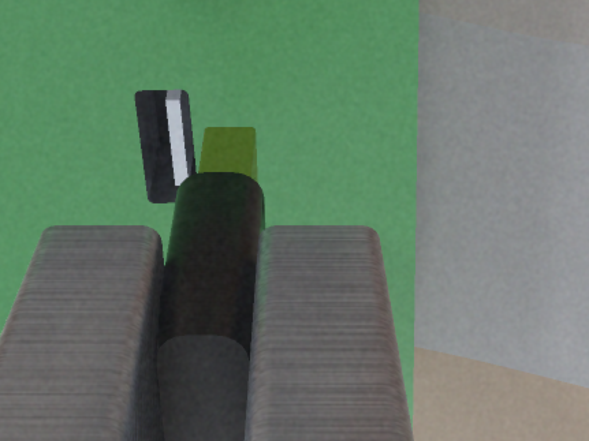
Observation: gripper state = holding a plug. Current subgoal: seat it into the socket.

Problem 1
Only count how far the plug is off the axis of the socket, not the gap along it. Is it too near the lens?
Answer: Yes
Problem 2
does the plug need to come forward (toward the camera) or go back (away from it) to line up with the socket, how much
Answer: back, 4.3 mm
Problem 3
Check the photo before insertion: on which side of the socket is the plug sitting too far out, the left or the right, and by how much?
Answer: The right, 6.5 mm
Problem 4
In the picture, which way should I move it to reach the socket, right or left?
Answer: left
